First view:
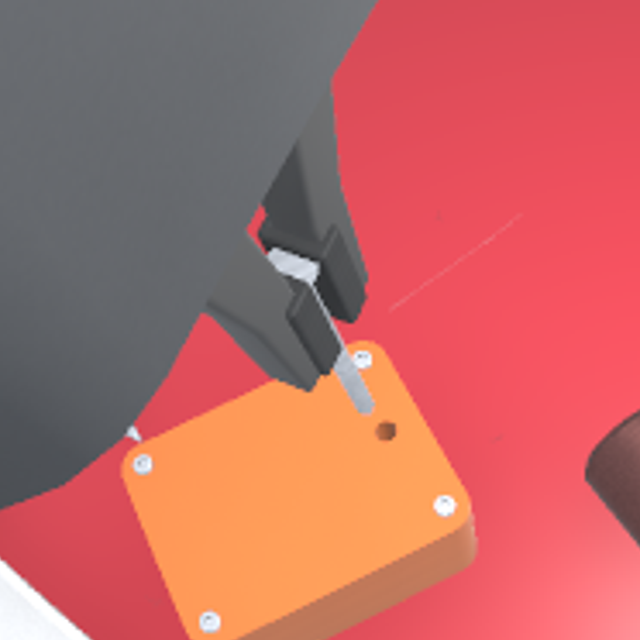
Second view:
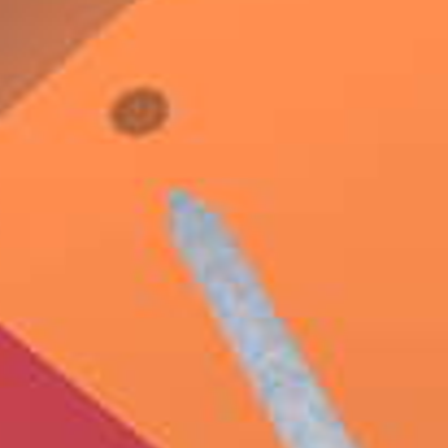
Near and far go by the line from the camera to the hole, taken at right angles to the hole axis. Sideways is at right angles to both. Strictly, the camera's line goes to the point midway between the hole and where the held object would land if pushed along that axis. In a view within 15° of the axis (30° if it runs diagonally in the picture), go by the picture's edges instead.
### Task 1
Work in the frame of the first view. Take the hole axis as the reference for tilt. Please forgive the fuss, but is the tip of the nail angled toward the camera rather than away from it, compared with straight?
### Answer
No
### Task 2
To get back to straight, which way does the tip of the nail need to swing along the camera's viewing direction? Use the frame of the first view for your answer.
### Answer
Toward the camera
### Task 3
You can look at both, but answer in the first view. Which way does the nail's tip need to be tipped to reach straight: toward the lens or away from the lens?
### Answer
Toward the lens, by 7°.
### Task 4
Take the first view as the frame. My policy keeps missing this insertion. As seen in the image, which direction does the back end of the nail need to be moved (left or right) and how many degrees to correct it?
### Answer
Right, 4 degrees
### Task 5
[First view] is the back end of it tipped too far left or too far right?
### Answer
left
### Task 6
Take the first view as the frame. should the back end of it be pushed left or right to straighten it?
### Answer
right
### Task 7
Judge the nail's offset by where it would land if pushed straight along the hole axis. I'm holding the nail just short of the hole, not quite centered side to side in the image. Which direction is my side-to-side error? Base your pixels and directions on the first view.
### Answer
Leftward.
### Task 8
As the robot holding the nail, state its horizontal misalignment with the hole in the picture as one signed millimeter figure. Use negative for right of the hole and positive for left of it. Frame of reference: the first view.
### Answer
+2.2 mm
